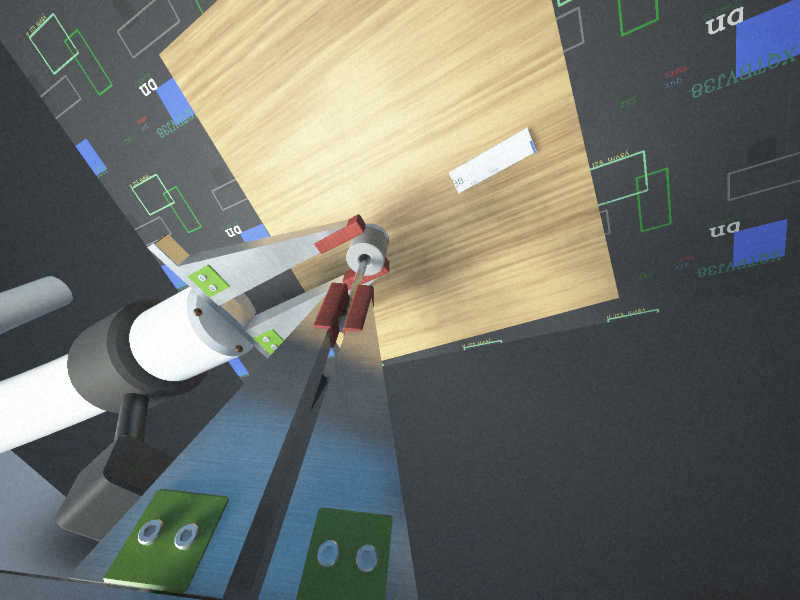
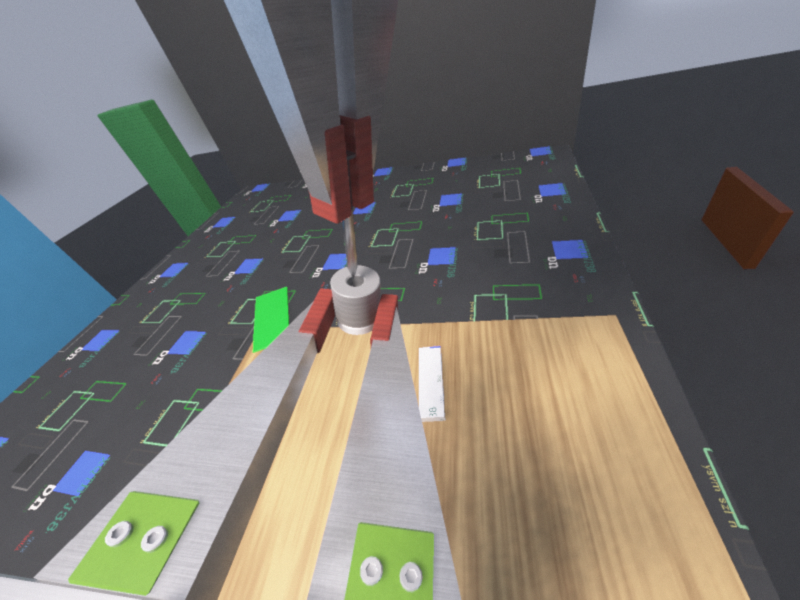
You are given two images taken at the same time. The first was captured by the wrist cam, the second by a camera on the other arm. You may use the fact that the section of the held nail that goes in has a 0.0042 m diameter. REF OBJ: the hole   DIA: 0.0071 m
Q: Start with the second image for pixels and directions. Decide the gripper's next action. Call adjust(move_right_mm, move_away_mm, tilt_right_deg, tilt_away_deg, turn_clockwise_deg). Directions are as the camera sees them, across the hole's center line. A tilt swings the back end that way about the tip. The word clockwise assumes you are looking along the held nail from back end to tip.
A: adjust(0.7, -0.6, 0, 0, 0)
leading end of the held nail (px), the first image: [364, 259]
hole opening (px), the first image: [365, 260]
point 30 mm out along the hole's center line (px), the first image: [354, 294]
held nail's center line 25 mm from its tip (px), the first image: [355, 287]
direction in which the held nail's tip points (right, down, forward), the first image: [0.09, -0.63, 0.77]
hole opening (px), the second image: [355, 280]
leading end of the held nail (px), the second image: [353, 278]
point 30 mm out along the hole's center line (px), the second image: [349, 215]
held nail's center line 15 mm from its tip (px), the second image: [350, 248]
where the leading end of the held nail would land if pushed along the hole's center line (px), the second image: [353, 279]
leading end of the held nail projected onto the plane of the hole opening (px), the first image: [365, 258]
